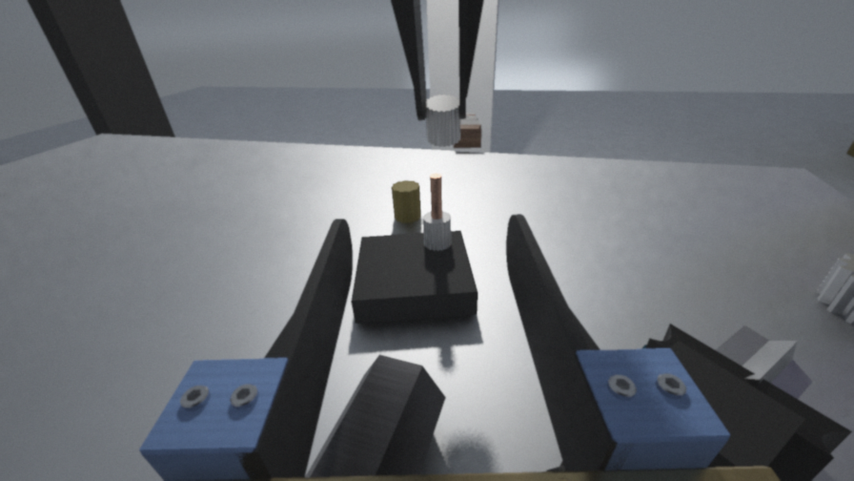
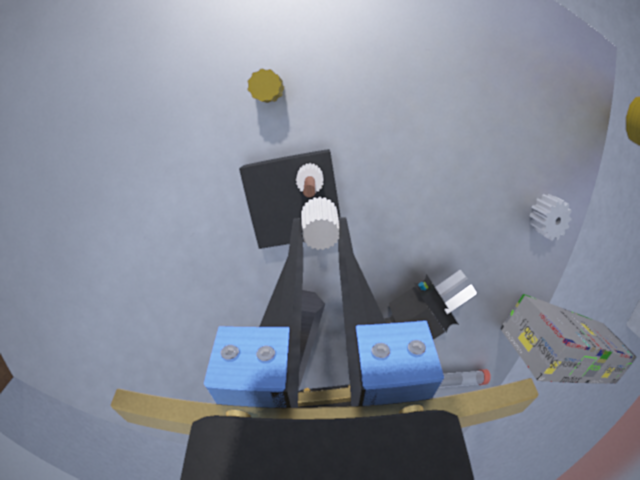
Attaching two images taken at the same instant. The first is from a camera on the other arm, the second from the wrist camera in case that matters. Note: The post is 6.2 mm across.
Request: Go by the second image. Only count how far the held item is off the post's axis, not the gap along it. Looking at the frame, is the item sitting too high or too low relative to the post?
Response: Too low

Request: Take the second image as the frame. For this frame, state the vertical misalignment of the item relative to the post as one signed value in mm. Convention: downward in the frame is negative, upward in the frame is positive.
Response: -5 mm

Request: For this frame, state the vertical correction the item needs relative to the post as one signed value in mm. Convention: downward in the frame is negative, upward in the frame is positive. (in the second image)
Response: +5 mm

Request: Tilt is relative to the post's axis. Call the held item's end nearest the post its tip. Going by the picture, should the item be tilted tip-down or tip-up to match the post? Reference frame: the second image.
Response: tip-down

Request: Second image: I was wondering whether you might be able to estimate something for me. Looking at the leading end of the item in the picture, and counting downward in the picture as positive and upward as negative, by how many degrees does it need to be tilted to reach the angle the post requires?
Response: +14°

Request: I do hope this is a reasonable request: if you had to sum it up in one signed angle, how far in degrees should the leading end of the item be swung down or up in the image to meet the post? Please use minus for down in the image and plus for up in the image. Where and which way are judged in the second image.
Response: -14°

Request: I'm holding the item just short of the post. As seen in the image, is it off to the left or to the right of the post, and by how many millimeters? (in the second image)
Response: To the right, 4 mm

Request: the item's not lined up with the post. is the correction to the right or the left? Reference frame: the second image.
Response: to the left
